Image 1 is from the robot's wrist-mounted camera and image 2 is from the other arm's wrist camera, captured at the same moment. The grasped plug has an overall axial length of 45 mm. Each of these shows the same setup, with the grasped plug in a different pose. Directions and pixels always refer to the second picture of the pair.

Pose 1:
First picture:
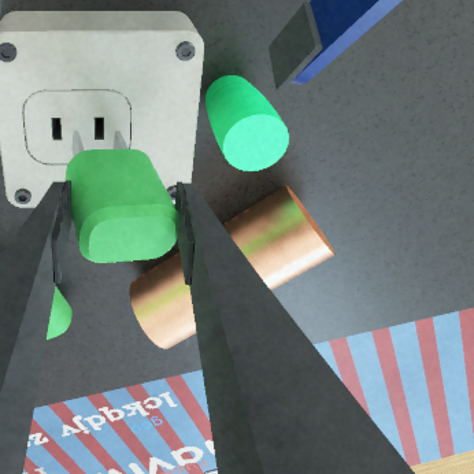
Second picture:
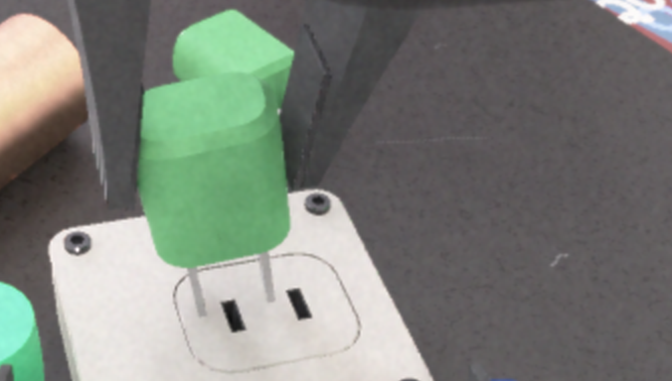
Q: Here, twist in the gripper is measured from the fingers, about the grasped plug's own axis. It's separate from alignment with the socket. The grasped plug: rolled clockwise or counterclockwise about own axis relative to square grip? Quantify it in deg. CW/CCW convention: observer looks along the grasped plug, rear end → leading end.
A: 7° clockwise
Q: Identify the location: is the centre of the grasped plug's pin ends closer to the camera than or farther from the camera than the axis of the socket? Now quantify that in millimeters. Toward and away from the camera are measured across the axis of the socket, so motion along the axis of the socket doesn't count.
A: 1.0 mm farther
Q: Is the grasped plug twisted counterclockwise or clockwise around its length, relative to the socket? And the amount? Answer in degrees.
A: 7° clockwise
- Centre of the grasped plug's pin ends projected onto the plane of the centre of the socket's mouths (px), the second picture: (234, 302)
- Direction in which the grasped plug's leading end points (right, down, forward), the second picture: [0.13, 0.59, 0.80]

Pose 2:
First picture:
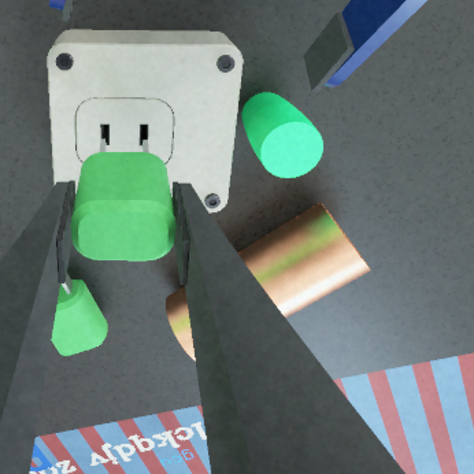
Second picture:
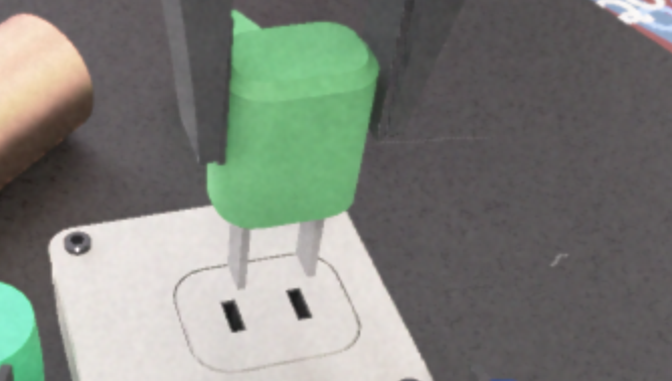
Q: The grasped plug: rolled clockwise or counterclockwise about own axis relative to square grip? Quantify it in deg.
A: 0°
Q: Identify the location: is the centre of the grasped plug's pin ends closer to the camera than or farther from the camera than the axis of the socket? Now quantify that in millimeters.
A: 0.0 mm
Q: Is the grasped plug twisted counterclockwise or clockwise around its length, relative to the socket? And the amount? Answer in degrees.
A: 0°
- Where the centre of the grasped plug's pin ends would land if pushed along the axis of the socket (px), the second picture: (266, 309)
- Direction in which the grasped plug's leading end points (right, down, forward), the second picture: [-0.04, 0.63, 0.77]

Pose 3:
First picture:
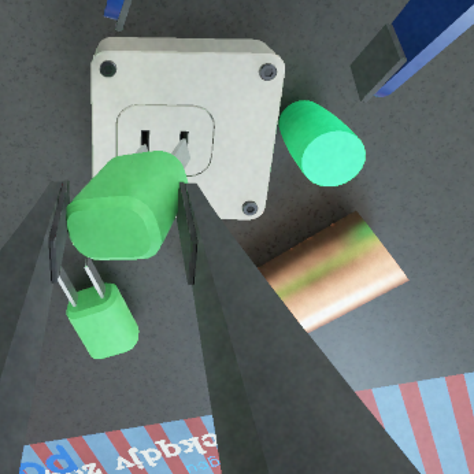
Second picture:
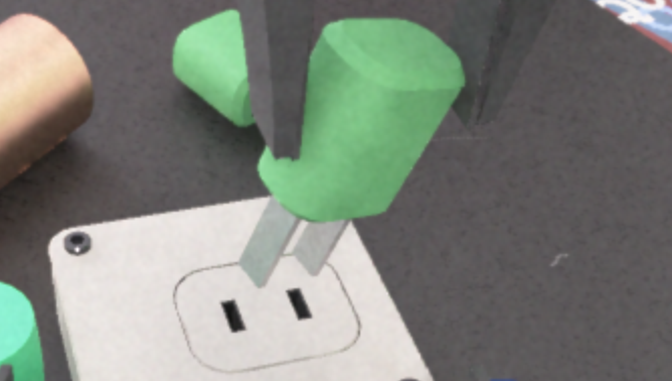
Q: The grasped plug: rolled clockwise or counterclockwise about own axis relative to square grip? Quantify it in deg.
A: 19° counterclockwise
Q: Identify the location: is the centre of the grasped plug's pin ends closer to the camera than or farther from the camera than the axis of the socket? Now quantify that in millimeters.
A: 2.4 mm closer
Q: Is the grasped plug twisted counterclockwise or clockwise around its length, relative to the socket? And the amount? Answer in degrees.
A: 18° counterclockwise
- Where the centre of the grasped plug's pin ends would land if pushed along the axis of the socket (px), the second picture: (271, 320)
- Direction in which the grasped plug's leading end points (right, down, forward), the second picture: [-0.36, 0.67, 0.65]

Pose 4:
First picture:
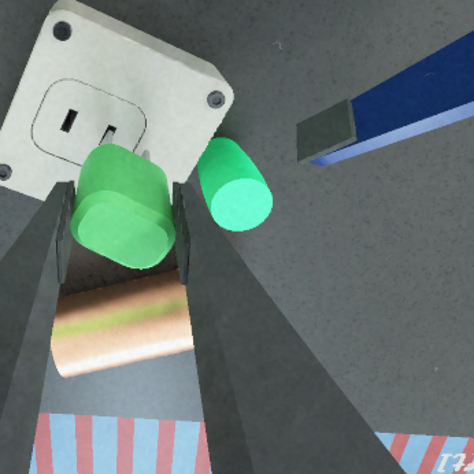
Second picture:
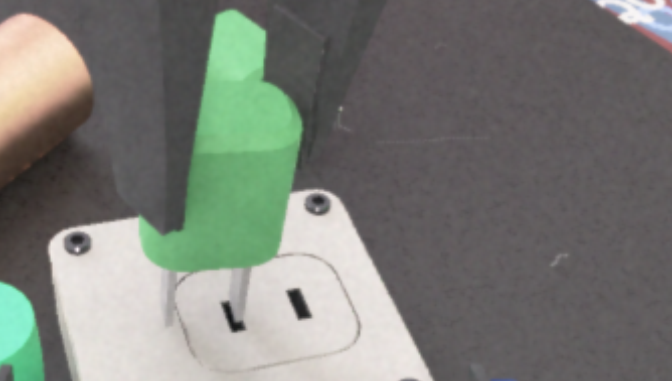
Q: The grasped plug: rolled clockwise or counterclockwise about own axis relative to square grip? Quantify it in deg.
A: 29° clockwise
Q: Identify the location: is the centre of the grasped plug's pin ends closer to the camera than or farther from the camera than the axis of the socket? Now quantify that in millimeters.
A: 3.3 mm closer
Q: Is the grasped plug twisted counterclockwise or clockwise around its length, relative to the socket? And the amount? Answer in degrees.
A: 5° clockwise
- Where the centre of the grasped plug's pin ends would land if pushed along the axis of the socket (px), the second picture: (200, 318)
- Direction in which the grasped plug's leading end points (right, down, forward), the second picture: [-0.09, 0.64, 0.76]
